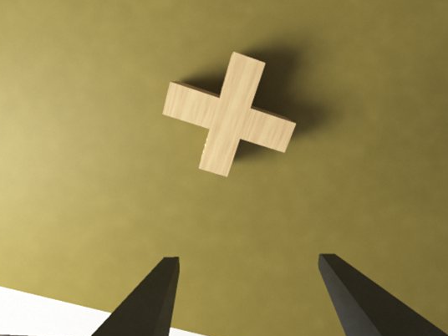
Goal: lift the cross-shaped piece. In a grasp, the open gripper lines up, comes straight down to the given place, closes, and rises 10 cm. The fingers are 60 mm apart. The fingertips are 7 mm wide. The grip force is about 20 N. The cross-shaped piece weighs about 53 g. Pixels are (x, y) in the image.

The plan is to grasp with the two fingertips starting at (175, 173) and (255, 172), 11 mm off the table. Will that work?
No
